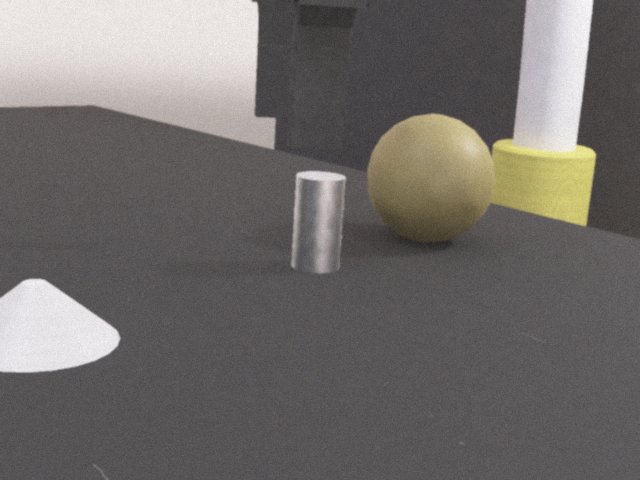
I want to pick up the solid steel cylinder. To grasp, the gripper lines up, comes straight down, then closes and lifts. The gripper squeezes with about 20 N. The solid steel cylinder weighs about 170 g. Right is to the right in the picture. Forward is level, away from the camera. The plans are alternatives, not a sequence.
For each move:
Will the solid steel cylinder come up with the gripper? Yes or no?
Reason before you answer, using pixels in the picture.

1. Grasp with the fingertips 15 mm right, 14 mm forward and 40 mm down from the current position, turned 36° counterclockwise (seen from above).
Open fingertips: (255, 193) and (390, 227)
Their height above the table: 30 mm
Way in: clear.
The fingers overlap it by 17 mm from their tips.
Width at the pads: 23 mm
Once gripped, the pads press on it head-on.
Weight: about 170 g
Center of mass: (318, 221), 0 mm horizontally from the middle of where it's gripped
The pads can hold that.
Answer: Yes

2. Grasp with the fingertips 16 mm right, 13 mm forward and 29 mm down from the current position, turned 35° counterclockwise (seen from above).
Open fingertips: (260, 172) and (395, 204)
Their height above the table: 41 mm
Way in: clear.
The fingers overlap it by 6 mm from their tips.
Width at the pads: 23 mm
Once gripped, the pads press on it head-on.
Weight: about 170 g
Center of mass: (318, 221), 1 mm horizontally from the middle of where it's gripped
The pads can hold that.
Answer: Yes

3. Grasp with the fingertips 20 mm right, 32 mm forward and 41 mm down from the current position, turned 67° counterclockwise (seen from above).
Open fingertips: (244, 195) and (415, 213)
Their height above the table: 29 mm
Way in: clear.
The fingers overlap it by 18 mm from their tips.
They meet a corner or a slope.
That's too steep for friction to hold.
Answer: No
